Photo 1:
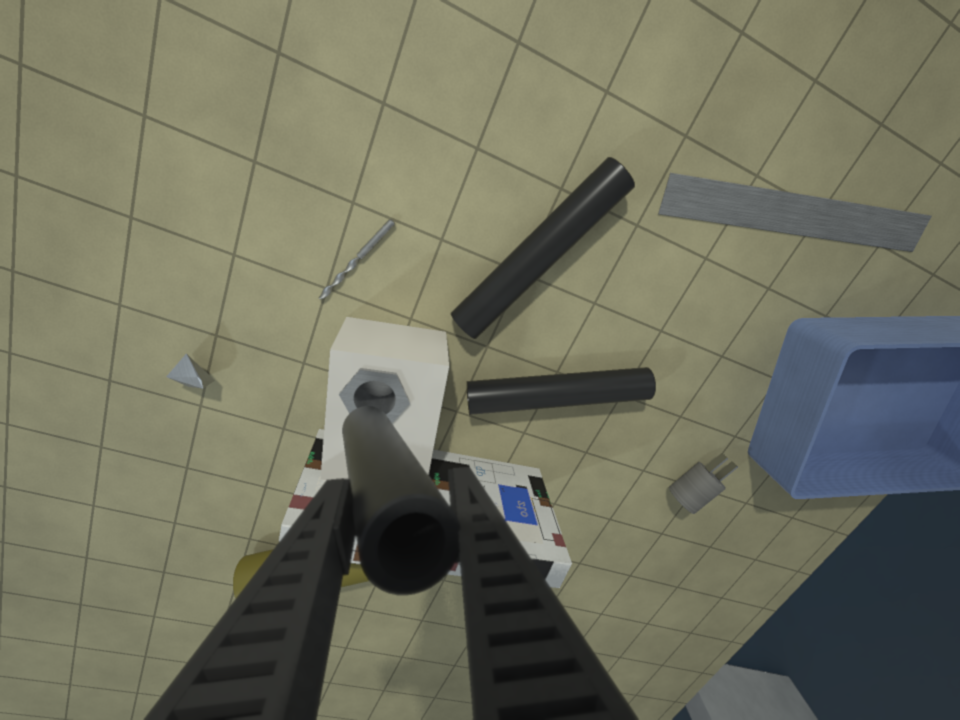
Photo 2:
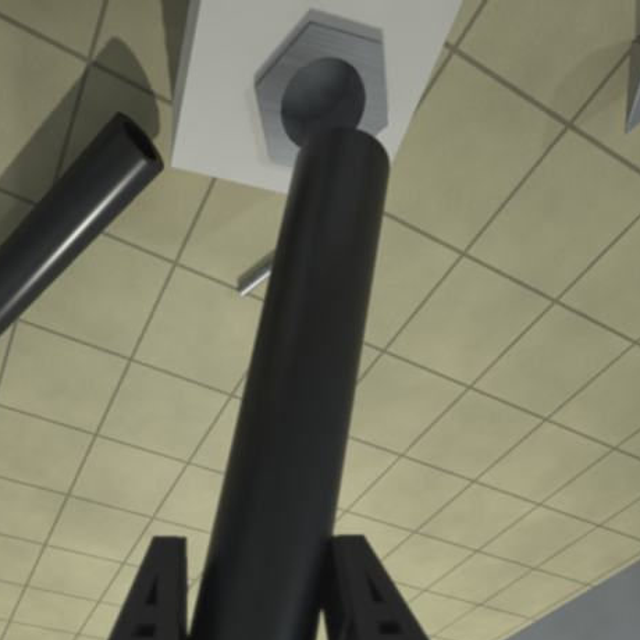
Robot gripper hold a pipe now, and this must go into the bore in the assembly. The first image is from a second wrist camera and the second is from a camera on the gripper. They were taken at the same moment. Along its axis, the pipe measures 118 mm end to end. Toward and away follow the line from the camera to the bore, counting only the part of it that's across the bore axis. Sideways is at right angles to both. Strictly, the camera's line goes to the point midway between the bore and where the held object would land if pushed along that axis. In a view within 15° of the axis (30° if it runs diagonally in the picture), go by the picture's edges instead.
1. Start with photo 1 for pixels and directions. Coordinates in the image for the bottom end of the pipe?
(366, 429)

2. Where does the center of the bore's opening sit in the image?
(374, 399)

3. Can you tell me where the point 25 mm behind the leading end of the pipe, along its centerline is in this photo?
(371, 442)

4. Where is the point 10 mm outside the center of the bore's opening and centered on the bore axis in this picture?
(372, 409)

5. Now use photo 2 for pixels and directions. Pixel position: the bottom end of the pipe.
(341, 169)

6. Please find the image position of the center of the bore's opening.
(322, 107)

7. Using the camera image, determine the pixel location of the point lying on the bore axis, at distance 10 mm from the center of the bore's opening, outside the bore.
(328, 121)

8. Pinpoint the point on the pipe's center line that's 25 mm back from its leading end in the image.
(324, 257)

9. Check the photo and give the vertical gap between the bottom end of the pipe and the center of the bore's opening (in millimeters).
32 mm

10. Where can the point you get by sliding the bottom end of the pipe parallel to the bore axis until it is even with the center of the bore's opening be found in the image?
(321, 117)

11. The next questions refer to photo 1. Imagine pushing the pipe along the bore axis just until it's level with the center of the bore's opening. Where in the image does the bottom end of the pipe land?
(374, 395)

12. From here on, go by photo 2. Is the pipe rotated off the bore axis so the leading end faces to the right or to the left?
Right

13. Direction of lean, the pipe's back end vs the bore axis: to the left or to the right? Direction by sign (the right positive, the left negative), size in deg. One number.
-22

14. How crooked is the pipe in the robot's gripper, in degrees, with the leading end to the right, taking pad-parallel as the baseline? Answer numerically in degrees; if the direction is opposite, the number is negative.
+13

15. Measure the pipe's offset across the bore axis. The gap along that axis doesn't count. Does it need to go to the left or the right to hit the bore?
right

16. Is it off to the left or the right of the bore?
left

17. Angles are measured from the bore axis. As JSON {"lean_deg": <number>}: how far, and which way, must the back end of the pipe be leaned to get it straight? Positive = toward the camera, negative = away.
{"lean_deg": 11}

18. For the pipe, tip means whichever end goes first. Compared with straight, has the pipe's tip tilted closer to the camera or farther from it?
Closer to the camera.

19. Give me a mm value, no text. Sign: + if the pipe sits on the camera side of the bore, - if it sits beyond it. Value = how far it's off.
-2

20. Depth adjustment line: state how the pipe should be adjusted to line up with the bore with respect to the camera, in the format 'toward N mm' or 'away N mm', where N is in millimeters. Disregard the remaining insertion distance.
toward 2 mm
